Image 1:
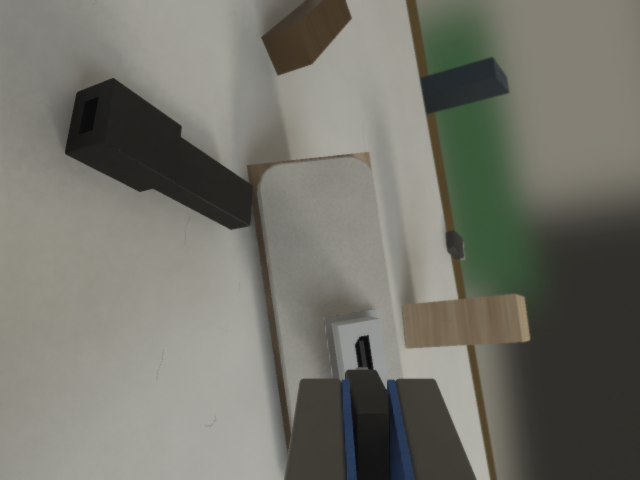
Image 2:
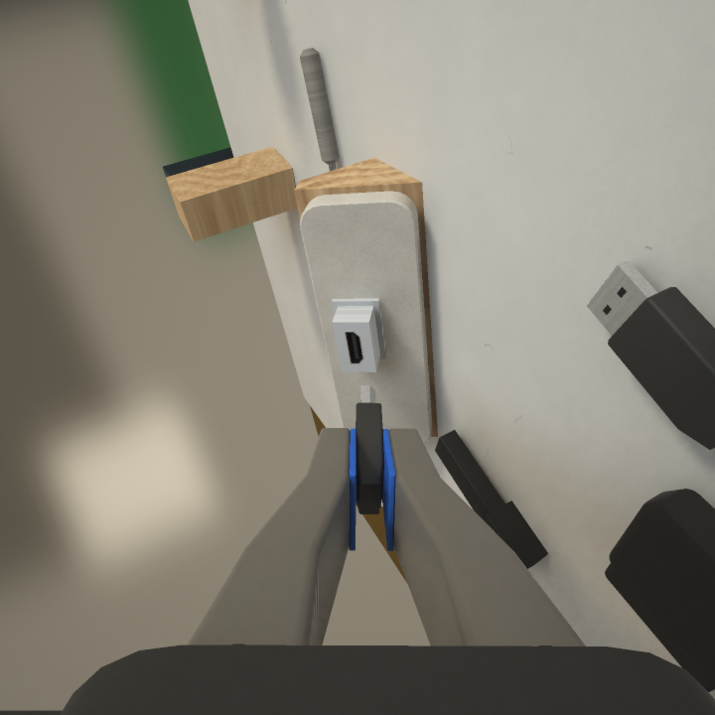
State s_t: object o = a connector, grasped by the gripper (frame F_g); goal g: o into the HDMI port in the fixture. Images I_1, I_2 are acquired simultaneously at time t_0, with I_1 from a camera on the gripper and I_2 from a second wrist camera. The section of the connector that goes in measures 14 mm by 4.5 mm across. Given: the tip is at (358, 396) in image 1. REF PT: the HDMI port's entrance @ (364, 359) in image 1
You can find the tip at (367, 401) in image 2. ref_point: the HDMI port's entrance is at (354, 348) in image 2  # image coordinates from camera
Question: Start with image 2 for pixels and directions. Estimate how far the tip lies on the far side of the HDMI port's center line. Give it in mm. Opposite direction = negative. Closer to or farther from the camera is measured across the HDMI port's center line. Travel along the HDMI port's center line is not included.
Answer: -6
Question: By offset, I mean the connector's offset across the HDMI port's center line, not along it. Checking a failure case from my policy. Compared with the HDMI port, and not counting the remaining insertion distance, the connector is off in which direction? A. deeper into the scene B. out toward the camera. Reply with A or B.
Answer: B
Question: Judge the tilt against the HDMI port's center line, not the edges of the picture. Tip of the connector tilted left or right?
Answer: Left
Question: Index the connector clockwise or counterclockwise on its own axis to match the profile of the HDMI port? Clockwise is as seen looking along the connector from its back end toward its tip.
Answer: Counterclockwise
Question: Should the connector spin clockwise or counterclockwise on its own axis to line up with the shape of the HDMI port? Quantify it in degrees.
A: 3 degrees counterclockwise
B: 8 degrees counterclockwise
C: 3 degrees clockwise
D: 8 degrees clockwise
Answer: B
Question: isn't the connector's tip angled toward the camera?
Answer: no
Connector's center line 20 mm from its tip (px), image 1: (365, 421)
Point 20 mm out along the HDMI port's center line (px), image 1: (384, 371)
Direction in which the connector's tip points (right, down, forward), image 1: [0.00, 0.03, 1.00]
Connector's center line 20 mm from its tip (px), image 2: (368, 450)
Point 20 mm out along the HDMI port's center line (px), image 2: (343, 385)
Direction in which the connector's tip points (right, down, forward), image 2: [0.00, -0.62, 0.78]
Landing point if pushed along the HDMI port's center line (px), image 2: (381, 342)
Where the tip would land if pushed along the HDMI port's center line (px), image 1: (333, 374)
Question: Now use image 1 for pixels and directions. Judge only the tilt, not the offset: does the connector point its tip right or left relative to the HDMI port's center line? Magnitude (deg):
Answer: 10 degrees right
